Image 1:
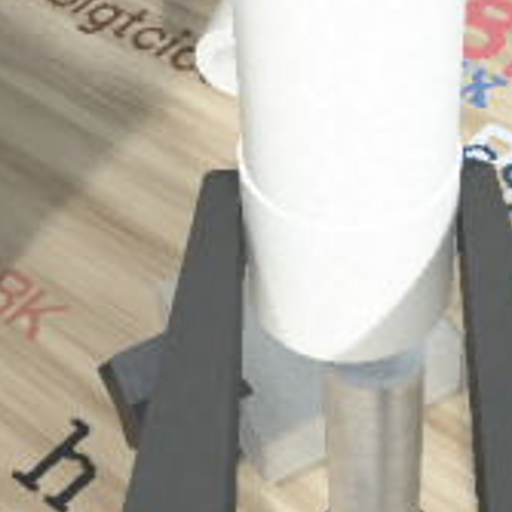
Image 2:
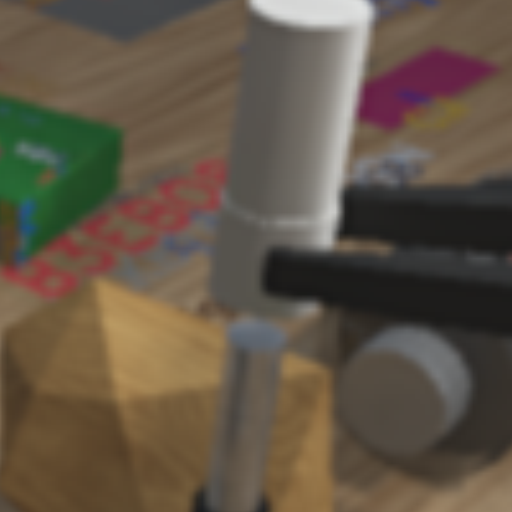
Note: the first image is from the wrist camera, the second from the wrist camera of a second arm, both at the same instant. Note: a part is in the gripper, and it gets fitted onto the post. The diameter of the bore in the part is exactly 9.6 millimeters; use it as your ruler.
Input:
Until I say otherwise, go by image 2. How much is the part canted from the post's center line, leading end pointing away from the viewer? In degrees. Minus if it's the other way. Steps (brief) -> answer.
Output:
If it were straight, the part would be seen about 61° from end-on
It's seen about 62° from end-on
Its upper end leans 62 - 61 = 1° away from the viewer, so its leading end points toward the viewer
=> -1
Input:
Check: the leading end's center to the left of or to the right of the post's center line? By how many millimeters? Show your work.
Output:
Leading end at (264, 292), post at (255, 335)
Gap along the axis ≈ 8.9 mm
Pushed straight on, it lands at (256, 341)
Its miss has a component of 1.9 px to the right
Scale that way ≈ 6.48 px/mm
Offset = 1.9 / 6.48 = 0.3 mm
=> right, 0.3 mm
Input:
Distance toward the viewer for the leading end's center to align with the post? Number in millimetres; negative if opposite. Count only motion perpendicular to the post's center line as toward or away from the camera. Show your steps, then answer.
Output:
Image 2: leading end at (264, 292), post at (255, 335)
Image 1: leading end at (349, 282), post at (373, 347)
Let g be the gap along the axis, d the offset away from image 2's camera, and s the offset to the right in image 2
s ≈ 0.3 mm
In image 2 it looks 6.6 mm out along the axis: 0.86 g + 0.51 d = 6.6
In image 1 it looks -2.0 mm across the axis (right is positive): 0.99 d - 0.12 s = -2.0
Solving: g = 8.9 mm, d = -2.0 mm
=> -2.0
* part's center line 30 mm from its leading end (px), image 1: (348, 7)
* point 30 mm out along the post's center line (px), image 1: (369, 95)
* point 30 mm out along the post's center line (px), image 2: (281, 162)
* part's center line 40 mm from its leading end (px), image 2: (304, 44)
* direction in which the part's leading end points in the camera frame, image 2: [-0.03, 0.82, 0.57]
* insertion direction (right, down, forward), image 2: [-0.01, 0.81, 0.58]
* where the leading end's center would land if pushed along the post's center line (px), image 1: (351, 348)
